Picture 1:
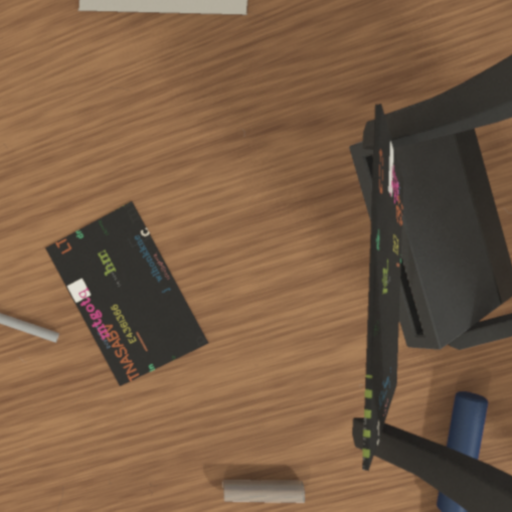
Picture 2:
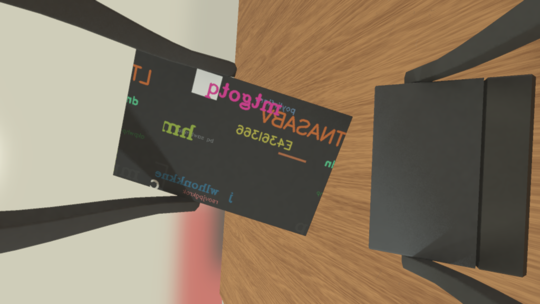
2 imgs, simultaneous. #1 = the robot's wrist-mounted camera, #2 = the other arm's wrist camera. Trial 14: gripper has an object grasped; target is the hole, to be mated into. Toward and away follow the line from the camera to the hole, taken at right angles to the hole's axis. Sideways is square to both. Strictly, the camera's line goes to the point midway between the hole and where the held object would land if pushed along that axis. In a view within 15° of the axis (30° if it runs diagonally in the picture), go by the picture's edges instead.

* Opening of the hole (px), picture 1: (393, 246)
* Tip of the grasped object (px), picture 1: (398, 282)
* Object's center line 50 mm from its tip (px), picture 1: (386, 283)
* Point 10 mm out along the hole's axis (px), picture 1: (373, 257)
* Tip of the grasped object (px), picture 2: (328, 179)
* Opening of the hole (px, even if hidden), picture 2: (374, 167)
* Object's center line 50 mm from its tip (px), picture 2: (210, 141)
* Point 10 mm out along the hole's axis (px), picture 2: (350, 166)
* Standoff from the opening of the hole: 16 mm
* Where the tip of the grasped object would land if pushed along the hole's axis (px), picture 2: (367, 182)
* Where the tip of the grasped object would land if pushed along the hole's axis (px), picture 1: (431, 263)

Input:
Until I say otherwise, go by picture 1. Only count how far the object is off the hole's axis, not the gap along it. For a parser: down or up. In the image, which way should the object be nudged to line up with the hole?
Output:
up

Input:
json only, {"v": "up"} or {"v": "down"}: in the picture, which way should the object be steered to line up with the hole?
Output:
{"v": "up"}

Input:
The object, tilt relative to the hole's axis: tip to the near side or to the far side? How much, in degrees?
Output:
Far side, 36.4°

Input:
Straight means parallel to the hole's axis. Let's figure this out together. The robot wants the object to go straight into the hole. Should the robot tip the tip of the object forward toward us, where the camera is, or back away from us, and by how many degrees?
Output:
Forward toward us, 36.4 degrees.

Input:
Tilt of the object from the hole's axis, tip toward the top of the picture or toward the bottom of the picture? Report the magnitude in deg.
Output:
Down, 2.4°

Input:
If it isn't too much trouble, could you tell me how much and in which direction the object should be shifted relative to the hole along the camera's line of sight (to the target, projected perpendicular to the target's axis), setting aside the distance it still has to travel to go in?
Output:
7 mm away from the camera

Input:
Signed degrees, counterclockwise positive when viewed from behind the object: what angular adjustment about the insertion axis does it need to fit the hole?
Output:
+10.9

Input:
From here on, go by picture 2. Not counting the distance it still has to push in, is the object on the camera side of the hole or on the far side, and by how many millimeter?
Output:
On the camera side, 9 mm.

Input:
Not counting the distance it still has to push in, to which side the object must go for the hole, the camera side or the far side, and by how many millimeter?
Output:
To the far side, 9 mm.
